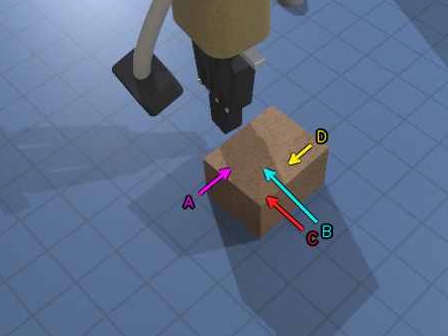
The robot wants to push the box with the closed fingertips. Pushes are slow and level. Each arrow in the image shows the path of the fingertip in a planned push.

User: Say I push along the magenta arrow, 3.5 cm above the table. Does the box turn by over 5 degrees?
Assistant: Yes.
